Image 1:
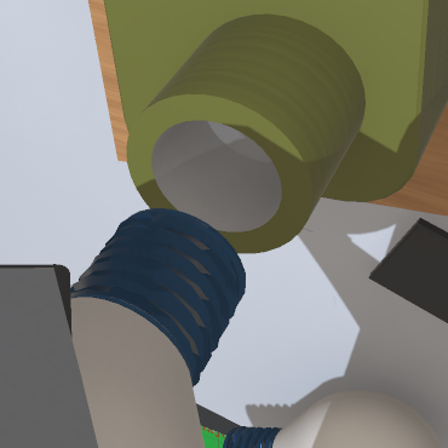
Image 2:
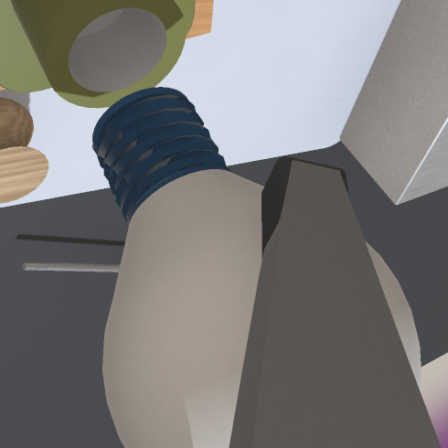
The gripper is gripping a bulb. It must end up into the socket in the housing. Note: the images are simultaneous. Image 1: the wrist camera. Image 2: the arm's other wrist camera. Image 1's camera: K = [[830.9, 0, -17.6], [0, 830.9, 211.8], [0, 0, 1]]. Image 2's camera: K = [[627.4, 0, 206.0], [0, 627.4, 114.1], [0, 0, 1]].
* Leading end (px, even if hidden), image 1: (179, 262)
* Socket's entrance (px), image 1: (213, 178)
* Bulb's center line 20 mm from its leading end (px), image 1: (103, 378)
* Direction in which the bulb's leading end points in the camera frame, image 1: [0.55, -0.57, 0.61]
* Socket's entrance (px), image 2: (119, 51)
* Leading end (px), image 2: (141, 123)
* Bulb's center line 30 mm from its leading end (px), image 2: (226, 289)
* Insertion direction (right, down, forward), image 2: [-0.46, -0.66, 0.59]
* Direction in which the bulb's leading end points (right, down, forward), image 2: [-0.42, -0.70, 0.58]
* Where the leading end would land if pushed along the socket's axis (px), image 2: (102, 57)
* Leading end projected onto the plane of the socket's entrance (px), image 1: (235, 180)
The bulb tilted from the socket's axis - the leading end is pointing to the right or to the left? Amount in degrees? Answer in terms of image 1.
Left, 1 degree
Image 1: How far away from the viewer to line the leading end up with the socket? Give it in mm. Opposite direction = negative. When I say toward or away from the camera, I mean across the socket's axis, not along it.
2
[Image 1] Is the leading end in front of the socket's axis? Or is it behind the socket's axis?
In front
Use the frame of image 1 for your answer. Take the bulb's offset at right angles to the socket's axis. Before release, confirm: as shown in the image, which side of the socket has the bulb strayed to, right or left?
Right
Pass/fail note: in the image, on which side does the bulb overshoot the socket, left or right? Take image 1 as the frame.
Right
